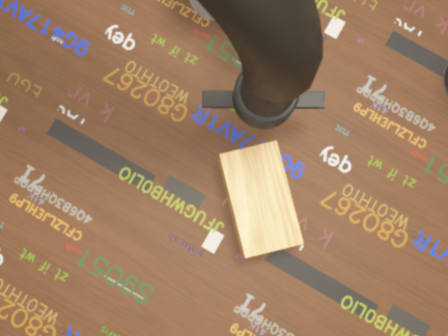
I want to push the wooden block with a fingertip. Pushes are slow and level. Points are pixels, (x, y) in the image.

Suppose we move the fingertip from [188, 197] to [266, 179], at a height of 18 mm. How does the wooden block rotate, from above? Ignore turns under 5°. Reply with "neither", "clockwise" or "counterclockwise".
clockwise
